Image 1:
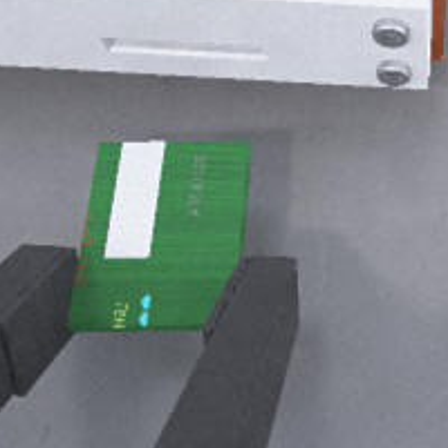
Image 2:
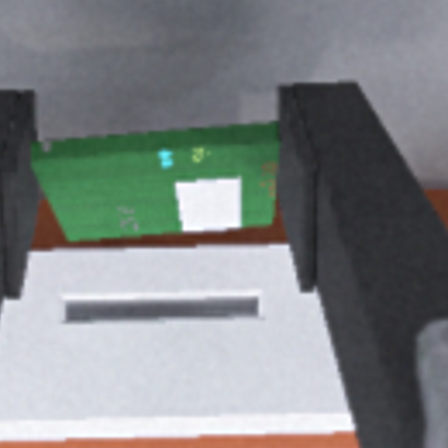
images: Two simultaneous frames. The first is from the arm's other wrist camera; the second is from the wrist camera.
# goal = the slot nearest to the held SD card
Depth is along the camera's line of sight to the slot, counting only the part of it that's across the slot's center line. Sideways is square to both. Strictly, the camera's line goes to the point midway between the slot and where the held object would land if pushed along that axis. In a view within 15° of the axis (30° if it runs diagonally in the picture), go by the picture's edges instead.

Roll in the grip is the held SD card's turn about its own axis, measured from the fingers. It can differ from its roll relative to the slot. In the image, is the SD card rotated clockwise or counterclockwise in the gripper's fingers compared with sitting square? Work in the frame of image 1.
counterclockwise
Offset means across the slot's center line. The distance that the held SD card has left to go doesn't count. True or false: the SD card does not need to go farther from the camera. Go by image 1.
True
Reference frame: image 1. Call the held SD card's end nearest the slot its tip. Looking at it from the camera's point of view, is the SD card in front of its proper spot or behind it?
behind
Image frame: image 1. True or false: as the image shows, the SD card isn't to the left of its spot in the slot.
True
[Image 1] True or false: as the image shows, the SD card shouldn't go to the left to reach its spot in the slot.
False
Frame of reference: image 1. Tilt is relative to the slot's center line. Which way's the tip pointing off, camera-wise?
Away from the camera.
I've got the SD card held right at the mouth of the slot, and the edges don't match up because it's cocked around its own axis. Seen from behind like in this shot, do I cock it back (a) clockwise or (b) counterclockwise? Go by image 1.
a
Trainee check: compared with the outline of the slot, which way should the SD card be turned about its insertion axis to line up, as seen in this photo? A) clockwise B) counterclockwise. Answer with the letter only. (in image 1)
A
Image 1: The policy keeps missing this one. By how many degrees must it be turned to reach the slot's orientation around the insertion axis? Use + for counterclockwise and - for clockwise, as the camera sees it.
-2.7°
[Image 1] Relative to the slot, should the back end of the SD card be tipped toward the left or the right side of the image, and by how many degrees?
Toward the left side, 1.6 degrees
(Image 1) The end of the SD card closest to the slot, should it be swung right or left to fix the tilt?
It should be swung right.
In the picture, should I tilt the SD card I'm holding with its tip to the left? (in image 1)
No
